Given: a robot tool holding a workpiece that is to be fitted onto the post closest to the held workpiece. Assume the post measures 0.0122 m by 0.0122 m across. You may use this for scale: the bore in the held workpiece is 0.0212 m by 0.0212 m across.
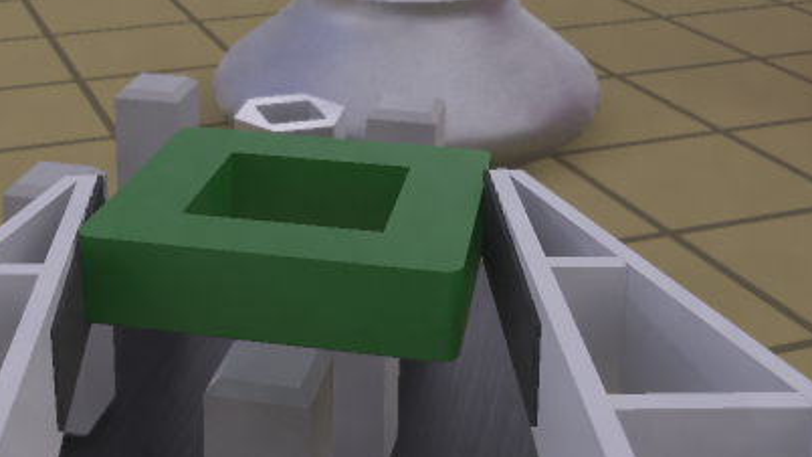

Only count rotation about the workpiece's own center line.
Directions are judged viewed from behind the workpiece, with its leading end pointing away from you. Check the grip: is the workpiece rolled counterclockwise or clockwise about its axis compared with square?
Clockwise

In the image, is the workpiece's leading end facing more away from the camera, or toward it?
Away
